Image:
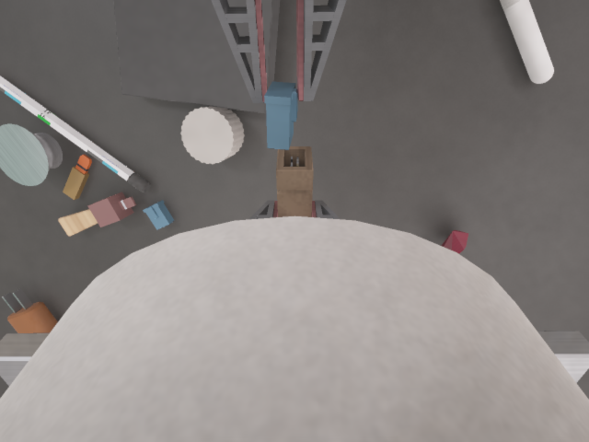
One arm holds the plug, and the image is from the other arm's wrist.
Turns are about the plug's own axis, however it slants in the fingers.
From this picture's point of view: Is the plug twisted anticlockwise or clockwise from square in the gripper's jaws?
clockwise
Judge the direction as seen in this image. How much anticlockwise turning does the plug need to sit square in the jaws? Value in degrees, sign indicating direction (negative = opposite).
11
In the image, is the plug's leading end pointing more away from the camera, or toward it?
away
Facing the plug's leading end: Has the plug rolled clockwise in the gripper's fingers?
no
